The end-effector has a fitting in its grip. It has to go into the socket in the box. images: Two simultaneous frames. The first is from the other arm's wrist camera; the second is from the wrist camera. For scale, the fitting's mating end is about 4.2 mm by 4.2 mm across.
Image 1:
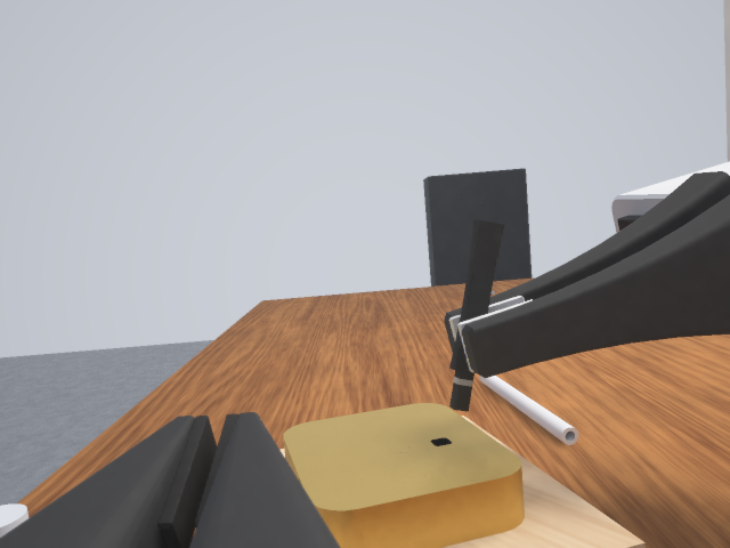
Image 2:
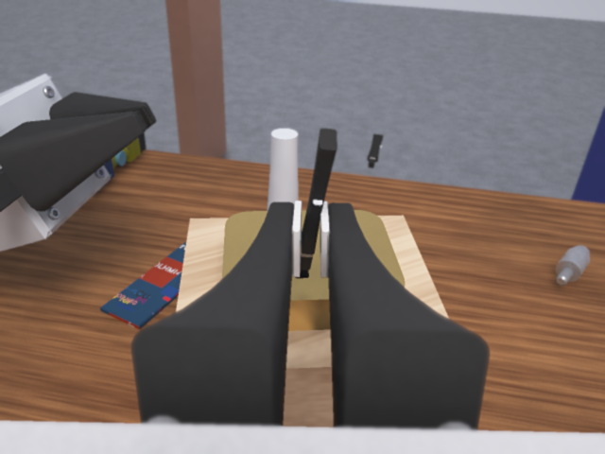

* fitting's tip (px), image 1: x=458, y=409
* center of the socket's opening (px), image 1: x=441, y=441
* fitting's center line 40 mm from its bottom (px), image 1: x=483, y=258
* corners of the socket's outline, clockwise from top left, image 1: x=429, y=440, x=445, y=437, x=453, y=443, x=436, y=446
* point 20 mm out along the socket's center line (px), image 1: x=435, y=366
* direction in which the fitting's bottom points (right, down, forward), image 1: [-0.17, 0.99, -0.03]
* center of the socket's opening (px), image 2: x=301, y=273
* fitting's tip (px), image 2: x=303, y=264
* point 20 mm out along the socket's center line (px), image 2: x=303, y=221
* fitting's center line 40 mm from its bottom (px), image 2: x=322, y=168
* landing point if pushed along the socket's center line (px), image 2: x=302, y=284
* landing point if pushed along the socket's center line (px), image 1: x=460, y=438

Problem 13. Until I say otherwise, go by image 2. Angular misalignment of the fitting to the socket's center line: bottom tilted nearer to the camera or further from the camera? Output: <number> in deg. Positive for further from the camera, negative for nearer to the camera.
15.4

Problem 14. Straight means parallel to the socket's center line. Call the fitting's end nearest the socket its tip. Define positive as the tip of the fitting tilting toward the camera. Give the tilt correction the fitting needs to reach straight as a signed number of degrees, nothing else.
15.4

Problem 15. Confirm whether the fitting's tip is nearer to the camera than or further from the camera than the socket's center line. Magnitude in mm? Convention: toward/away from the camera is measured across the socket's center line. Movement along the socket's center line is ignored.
nearer, 6 mm

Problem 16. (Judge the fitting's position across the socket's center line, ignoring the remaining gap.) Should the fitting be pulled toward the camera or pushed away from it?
pushed

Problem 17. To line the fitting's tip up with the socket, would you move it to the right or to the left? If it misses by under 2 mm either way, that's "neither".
neither

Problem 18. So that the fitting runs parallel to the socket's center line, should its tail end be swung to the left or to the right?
left

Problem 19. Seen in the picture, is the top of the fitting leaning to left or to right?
right

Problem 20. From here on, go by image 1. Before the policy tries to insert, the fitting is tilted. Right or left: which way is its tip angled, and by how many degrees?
Left, 13.3 degrees

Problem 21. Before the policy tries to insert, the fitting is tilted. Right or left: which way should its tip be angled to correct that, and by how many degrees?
Right, 13.3 degrees
